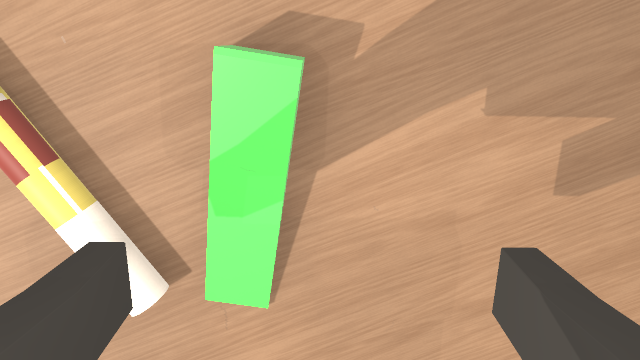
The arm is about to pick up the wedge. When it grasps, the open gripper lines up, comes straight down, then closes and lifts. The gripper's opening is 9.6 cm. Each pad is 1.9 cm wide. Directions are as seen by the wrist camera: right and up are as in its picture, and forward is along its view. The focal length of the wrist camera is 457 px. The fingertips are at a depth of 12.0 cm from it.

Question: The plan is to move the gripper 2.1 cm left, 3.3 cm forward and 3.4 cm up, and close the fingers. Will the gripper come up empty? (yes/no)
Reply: no

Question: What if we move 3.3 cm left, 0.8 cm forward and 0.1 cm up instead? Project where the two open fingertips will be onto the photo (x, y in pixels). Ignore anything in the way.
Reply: [23, 267] and [368, 271]

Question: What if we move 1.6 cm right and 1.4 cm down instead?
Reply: [190, 330] and [557, 334]

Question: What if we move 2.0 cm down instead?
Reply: [129, 355] and [496, 359]

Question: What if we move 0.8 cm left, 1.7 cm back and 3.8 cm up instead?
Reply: [63, 122] and [492, 129]

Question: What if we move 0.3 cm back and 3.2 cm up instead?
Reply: [124, 151] and [500, 156]

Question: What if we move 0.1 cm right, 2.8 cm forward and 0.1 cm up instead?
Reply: [169, 254] and [465, 258]
